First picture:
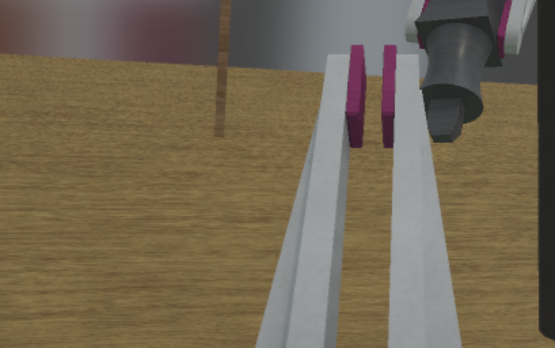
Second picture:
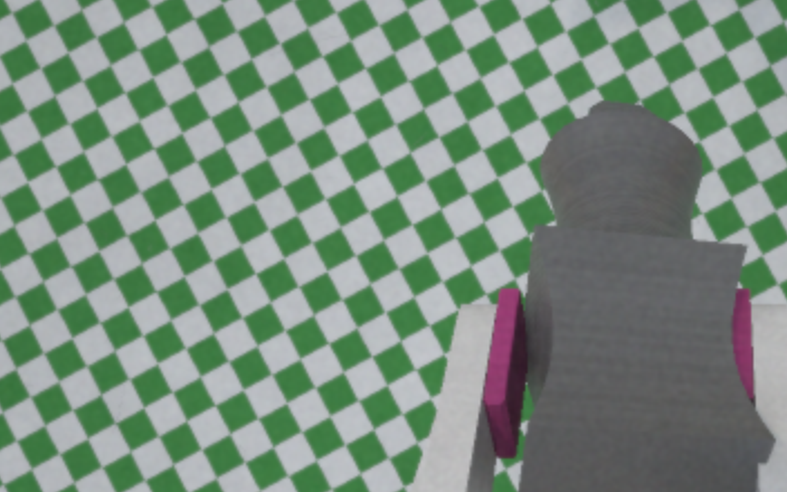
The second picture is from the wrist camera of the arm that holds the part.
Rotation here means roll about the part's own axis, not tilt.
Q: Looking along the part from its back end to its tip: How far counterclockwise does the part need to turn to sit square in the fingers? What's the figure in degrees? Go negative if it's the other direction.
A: +11
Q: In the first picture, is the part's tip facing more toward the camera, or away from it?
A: toward
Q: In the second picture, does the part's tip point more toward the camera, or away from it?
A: away
